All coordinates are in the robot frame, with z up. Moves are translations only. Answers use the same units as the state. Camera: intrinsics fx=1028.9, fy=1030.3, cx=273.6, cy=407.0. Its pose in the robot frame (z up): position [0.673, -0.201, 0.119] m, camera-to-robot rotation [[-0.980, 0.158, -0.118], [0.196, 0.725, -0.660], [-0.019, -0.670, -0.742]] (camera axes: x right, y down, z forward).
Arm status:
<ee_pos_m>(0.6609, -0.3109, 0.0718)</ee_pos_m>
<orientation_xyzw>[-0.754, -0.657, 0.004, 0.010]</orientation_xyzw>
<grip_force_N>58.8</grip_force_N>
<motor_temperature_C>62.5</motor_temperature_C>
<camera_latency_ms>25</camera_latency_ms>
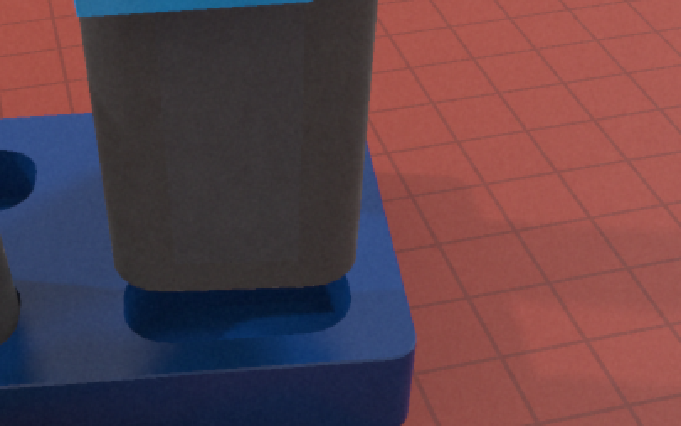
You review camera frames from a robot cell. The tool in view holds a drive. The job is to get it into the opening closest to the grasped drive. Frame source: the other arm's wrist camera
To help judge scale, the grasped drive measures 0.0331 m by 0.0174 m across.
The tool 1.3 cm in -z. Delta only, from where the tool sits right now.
(0.0000, 0.0000, -0.0130)
